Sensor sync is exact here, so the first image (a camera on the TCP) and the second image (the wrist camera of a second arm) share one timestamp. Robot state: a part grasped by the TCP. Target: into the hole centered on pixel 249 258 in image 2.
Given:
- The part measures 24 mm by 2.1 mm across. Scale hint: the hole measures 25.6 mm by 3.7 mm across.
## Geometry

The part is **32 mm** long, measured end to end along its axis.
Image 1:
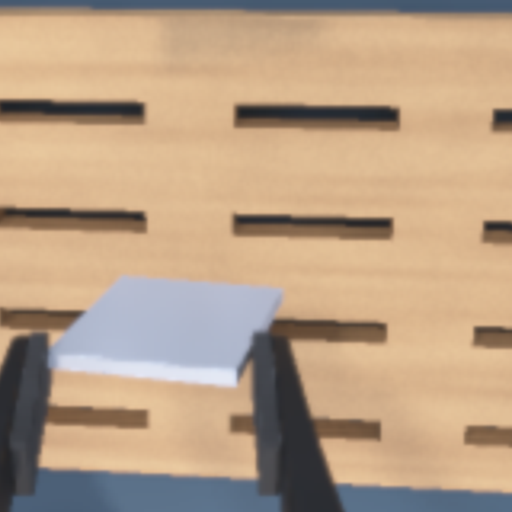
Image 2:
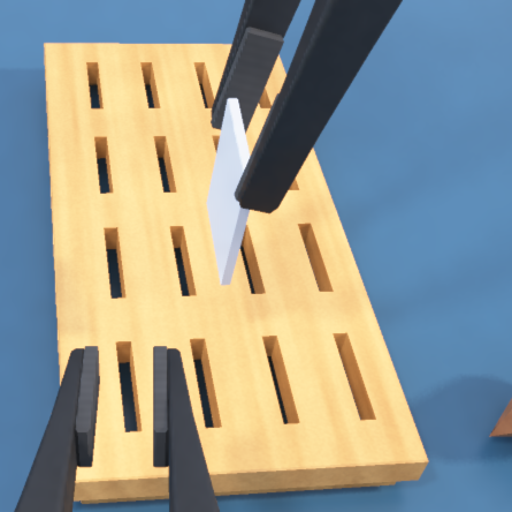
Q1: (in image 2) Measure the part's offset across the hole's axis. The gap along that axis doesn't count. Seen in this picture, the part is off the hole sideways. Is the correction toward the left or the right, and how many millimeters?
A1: Toward the right, 8.2 mm
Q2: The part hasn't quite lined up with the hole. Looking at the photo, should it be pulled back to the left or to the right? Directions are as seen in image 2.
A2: It should be pulled back to the right.
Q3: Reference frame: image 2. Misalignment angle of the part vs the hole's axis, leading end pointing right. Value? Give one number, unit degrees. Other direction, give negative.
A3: -2
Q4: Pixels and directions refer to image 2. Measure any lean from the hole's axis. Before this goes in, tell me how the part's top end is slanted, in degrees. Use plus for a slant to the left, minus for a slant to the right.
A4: -2°
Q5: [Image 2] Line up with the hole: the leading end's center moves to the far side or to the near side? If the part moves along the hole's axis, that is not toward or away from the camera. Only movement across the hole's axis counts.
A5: Far side
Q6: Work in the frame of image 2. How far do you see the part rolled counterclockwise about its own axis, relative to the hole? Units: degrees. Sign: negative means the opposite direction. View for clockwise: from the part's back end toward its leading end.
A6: 0
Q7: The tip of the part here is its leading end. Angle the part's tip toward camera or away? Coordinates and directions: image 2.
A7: toward
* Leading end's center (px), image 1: (201, 288)
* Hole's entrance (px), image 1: (308, 330)
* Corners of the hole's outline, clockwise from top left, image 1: (230, 316), (387, 322), (386, 344), (230, 337)
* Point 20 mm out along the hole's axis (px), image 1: (305, 377)
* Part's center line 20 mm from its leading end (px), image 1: (165, 335)
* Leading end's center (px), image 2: (217, 243)
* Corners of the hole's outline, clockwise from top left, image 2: (234, 224), (247, 224), (265, 293), (251, 294)
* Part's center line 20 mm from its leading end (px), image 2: (231, 182)
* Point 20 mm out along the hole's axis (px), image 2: (262, 198)
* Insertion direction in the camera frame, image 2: [-0.07, 0.65, 0.75]
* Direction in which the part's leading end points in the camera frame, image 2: [-0.09, 0.55, 0.83]
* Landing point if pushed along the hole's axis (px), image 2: (207, 303)
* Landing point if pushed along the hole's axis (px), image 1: (214, 249)
